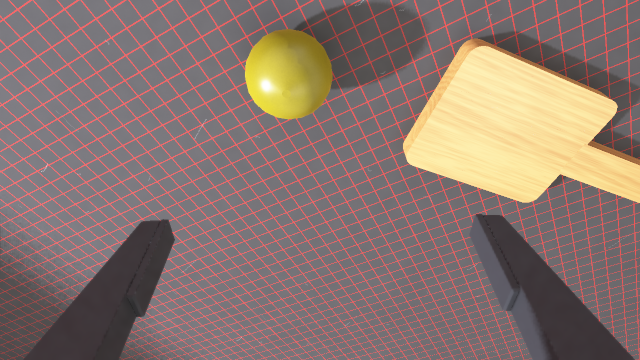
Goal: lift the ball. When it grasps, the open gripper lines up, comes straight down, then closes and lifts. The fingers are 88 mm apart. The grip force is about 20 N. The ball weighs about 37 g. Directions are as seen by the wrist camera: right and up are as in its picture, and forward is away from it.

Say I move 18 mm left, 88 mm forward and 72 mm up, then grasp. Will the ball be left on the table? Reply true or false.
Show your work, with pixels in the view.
Open fingertips: (201, 69) and (371, 66)
Their height above the table: 41 mm
Way in: clear.
The fingers overlap it by 7 mm from their tips.
They meet a corner or a slope.
That's too steep for friction to hold.
Answer: true

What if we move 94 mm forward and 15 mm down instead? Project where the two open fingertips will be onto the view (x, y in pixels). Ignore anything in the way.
(238, 234) and (403, 231)

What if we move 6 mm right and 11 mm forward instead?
(203, 224) and (477, 220)

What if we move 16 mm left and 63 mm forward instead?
(189, 211) and (383, 208)

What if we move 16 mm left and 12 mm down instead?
(117, 270) and (416, 265)

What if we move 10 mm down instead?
(172, 263) and (471, 258)

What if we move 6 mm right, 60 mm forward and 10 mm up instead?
(236, 190) and (433, 187)
